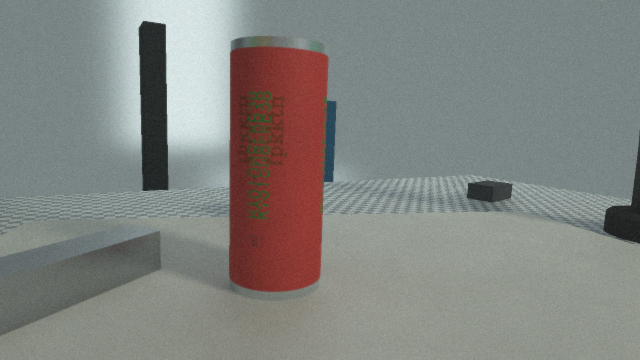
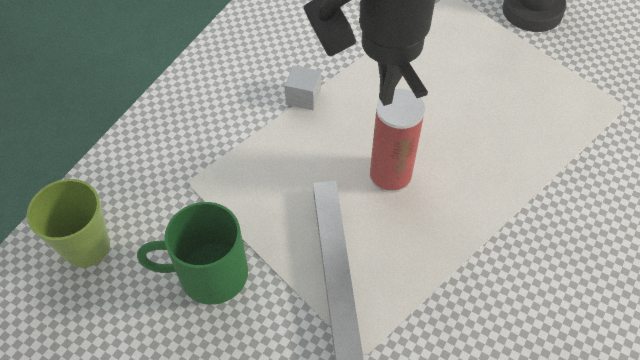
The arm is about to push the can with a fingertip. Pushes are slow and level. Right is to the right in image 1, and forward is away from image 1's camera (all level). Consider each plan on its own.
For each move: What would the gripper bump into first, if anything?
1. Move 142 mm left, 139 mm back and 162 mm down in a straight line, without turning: The solid steel bar
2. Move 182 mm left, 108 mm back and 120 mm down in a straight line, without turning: Nothing
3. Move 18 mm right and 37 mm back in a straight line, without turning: Nothing
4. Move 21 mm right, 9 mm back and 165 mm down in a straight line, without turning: The can
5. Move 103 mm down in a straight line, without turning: The can
